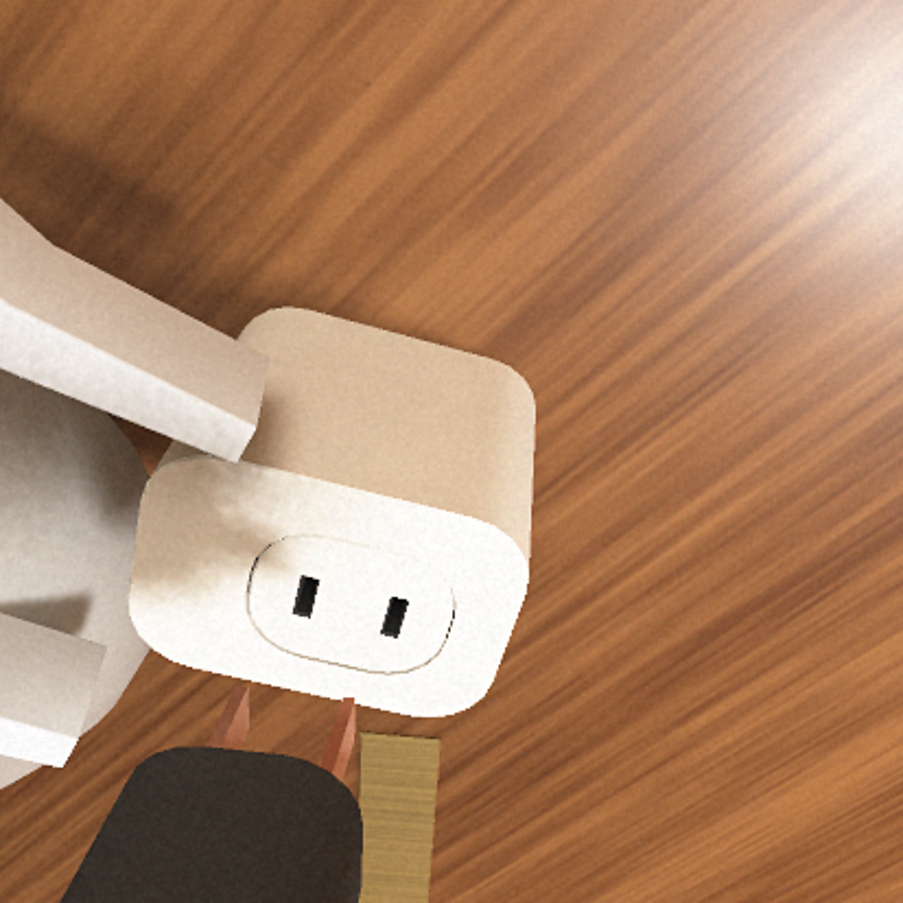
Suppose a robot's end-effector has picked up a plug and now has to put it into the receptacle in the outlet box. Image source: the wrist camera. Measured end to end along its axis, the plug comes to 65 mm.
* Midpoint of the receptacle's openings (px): (350, 607)
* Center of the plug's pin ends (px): (296, 710)
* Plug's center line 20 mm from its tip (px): (243, 849)
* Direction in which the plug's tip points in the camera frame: [0.04, -0.39, 0.92]
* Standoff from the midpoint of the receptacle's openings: 22.5 mm
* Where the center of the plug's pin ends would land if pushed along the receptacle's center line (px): (334, 584)
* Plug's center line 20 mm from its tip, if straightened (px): (250, 863)
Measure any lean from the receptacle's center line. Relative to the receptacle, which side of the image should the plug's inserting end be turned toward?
Left
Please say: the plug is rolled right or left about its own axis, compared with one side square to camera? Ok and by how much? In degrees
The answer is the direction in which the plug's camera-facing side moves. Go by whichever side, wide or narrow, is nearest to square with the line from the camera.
Left, 16 deg
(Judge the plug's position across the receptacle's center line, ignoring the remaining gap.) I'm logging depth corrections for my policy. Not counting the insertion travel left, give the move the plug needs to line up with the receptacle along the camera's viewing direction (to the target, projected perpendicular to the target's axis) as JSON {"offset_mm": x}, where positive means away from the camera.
{"offset_mm": 3.3}
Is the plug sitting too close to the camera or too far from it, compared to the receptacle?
Too close
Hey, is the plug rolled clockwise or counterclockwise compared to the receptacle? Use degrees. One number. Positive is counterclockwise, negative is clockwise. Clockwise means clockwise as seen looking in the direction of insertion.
11
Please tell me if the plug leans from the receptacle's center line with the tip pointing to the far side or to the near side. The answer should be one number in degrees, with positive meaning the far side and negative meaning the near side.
5
